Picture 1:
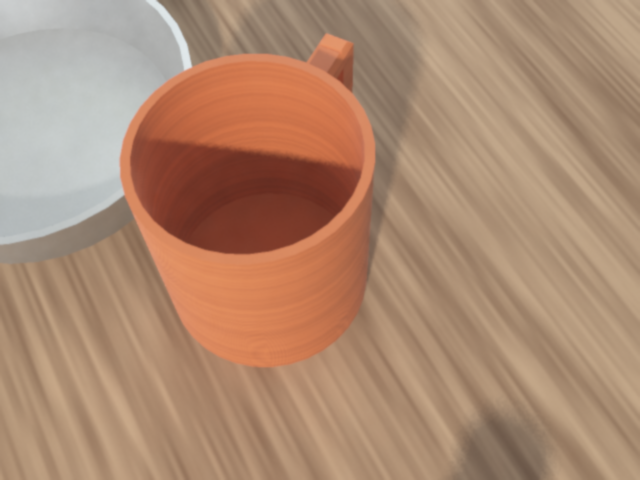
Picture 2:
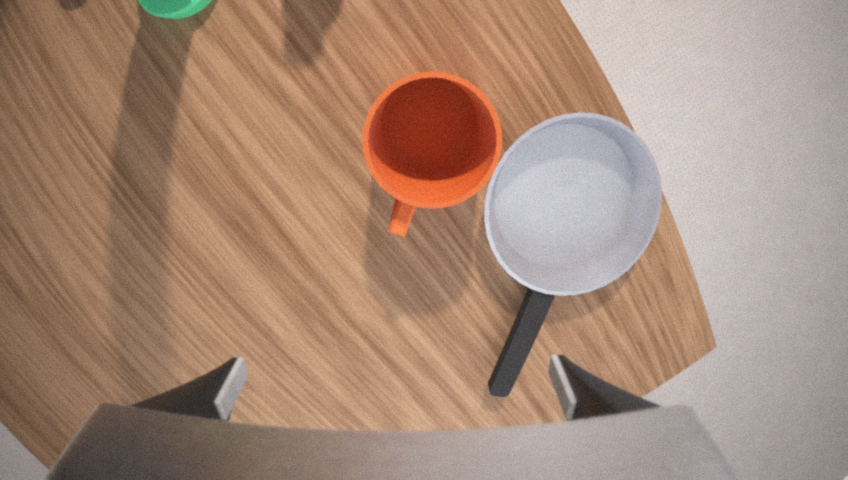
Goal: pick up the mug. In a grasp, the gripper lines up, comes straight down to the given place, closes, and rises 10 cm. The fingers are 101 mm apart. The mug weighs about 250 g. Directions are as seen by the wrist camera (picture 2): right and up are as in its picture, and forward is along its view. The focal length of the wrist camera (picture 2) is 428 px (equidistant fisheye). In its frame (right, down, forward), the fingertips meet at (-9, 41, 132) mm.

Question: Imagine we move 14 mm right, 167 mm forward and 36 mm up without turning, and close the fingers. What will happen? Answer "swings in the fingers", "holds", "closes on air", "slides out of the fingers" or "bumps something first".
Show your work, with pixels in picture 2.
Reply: Open fingertips: (358, 248) and (501, 245)
Their height above the table: 78 mm
Way in: clear.
Between the pads: nothing. They close 5 mm to the side of it.
Answer: closes on air

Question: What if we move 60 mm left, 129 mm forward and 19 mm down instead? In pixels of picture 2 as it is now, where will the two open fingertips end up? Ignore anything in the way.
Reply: (241, 333) and (392, 336)

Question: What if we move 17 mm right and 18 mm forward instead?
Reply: (307, 354) and (578, 347)
